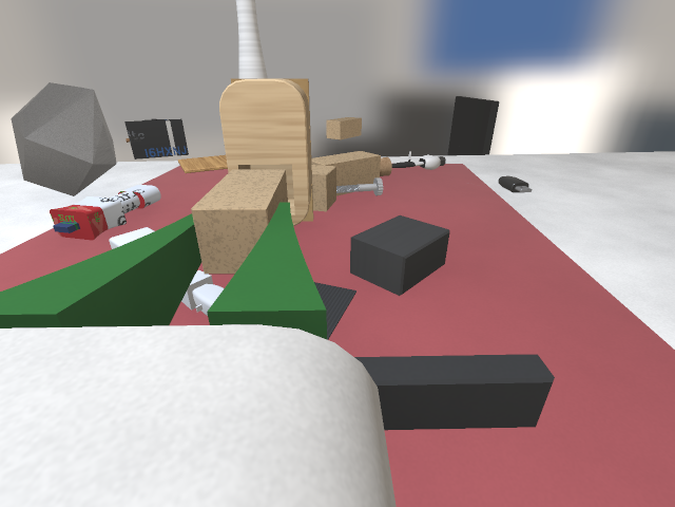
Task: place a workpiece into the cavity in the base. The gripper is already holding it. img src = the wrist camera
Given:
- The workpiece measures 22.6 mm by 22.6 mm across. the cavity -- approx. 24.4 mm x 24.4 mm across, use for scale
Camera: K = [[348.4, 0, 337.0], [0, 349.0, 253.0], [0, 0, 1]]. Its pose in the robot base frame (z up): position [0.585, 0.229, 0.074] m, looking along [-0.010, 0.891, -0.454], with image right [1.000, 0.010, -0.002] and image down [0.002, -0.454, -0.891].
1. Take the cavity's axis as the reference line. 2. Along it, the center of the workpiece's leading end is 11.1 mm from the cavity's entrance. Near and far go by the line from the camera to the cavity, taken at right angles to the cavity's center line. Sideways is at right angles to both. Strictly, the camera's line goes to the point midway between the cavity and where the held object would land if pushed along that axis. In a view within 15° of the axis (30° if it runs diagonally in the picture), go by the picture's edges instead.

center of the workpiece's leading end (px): x=261, y=195
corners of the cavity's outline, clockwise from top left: x=238, y=164, x=291, y=164, x=295, y=215, x=244, y=215
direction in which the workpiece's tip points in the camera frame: [-0.02, -0.45, 0.89]
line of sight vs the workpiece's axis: 21°
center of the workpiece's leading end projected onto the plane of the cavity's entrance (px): x=265, y=187
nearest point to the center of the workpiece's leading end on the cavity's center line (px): x=263, y=198
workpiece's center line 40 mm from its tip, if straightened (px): x=241, y=231
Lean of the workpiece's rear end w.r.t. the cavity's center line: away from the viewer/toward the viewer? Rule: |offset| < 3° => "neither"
neither
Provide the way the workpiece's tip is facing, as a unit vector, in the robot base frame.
[-0.03, 1.00, 0.00]
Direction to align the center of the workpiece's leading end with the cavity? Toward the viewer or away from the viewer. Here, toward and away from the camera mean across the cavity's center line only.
away
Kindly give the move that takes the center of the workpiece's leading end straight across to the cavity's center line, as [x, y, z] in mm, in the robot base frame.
[0.6, 0.0, -1.5]
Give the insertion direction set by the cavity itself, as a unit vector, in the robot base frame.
[-0.03, 1.00, 0.00]
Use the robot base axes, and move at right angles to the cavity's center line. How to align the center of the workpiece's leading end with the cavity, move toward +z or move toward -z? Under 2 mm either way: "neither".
neither
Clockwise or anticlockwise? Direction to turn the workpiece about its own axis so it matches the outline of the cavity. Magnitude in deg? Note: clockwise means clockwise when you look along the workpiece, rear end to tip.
0°
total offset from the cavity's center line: 1.6 mm
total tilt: 0°
